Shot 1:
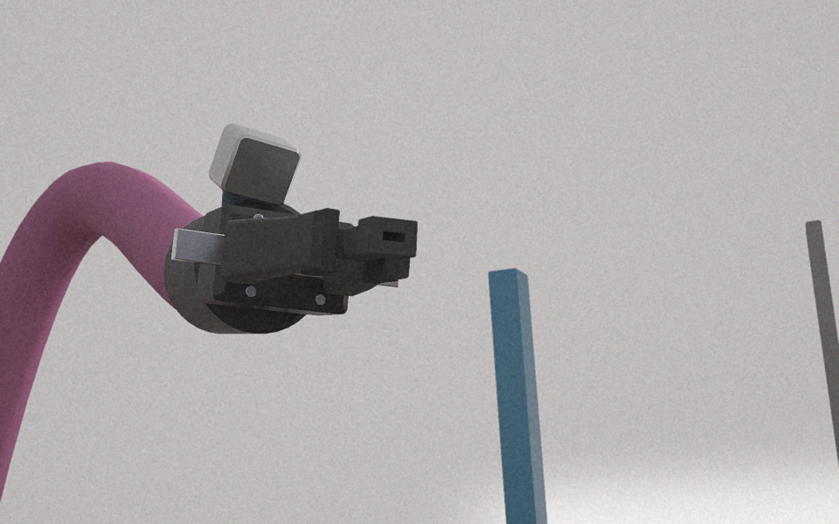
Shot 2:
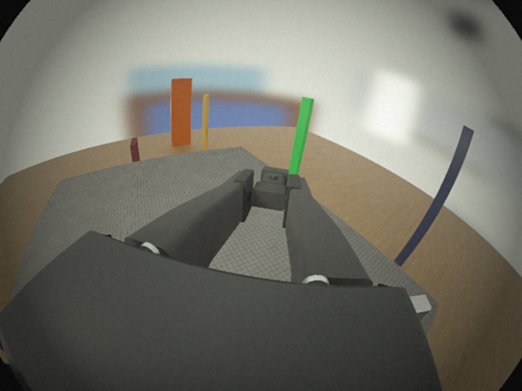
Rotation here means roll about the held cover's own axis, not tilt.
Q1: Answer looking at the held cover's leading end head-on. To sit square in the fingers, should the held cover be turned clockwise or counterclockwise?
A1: clockwise
